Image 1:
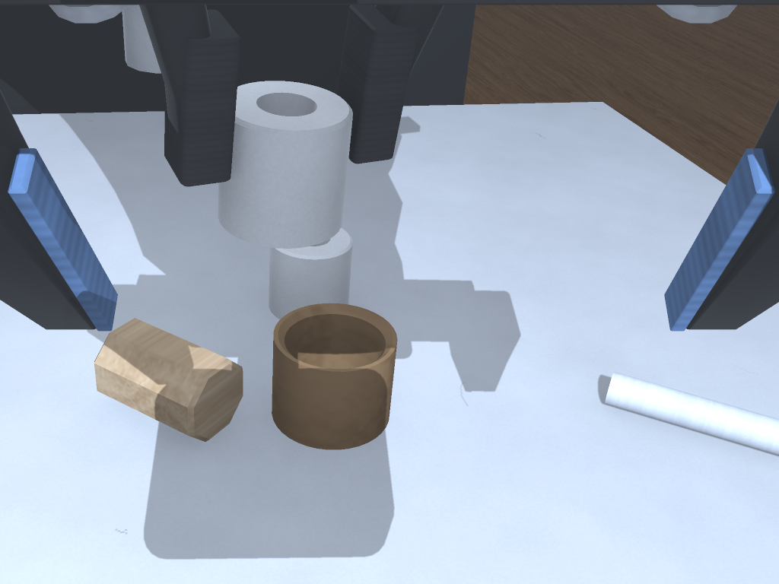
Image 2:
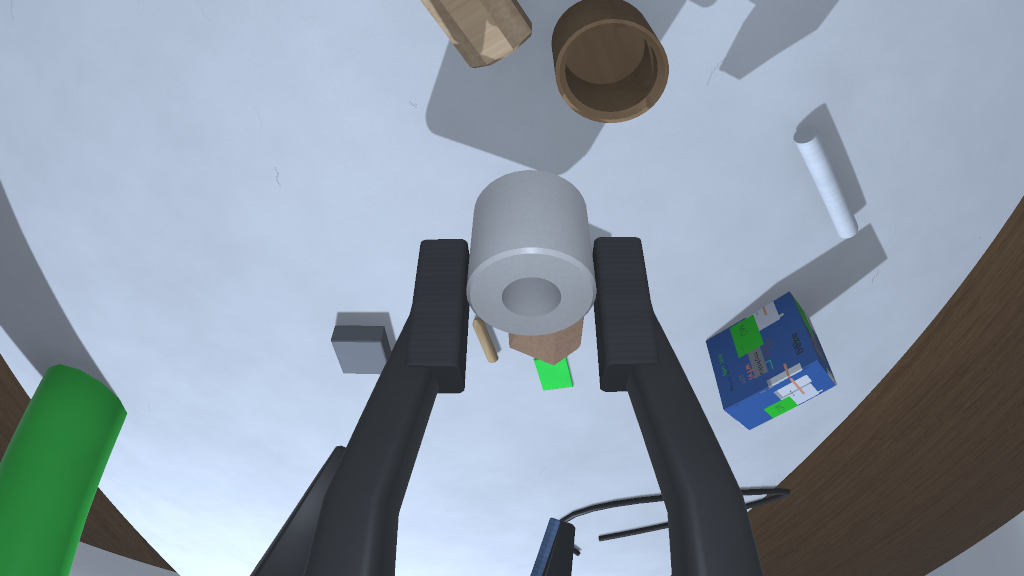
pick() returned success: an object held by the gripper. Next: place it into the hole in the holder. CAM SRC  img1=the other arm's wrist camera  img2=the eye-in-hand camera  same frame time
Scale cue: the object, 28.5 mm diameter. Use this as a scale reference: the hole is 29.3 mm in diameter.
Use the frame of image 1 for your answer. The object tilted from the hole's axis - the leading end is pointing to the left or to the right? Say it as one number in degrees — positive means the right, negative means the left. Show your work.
Leading end at [280, 216]
20 mm back along its center line: [285, 136]
If it were straight, that would be at [282, 134]
The difference has a component of 2.7 px to the right
At about 4.6 px/mm, that's 2.7 / 4.6 = 0.6 mm
Its rear end leans asin(0.6 / 20) = 2° that way, so its leading end points to the left
So: -2
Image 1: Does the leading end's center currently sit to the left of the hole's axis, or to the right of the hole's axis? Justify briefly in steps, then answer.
Leading end at [280, 216], hole at [335, 335]
Gap along the axis ≈ 50.4 mm
Pushed straight in, it lands at [276, 391]
Its miss has a component of 56.5 px to the left
Scale that way ≈ 3.68 px/mm
Offset = 56.5 / 3.68 = 15.4 mm
So: left
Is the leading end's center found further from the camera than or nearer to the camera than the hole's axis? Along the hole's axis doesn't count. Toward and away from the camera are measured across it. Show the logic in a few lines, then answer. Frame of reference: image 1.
Image 1: leading end at [280, 216], hole at [335, 335]
Image 2: leading end at [530, 216], hole at [612, 73]
Let g be the gap along the axis, d the offset away from image 1's camera, and s the offset to the right in image 1
s ≈ -15.4 mm
In image 1 it looks 26.6 mm out along the axis: 0.84 g + 0.55 d + 0.02 s = 26.6
In image 2 it looks 27.1 mm out along the axis: 0.4 g - 0.62 d + 0.67 s = 27.1
Solving: g = 50.3 mm, d = -27.9 mm
So: nearer
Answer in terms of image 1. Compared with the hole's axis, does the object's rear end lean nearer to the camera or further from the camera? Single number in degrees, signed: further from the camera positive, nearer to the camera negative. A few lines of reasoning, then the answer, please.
If it were straight, the object would be seen about 64° from end-on
It's seen about 61° from end-on
Its rear end leans 64 - 61 = 3° nearer to the camera, so its leading end points further from the camera
So: -3
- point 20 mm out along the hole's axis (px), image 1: [339, 274]
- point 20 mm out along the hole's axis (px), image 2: [622, 99]
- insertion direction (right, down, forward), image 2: [0.01, -0.69, 0.72]
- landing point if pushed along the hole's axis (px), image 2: [529, 123]
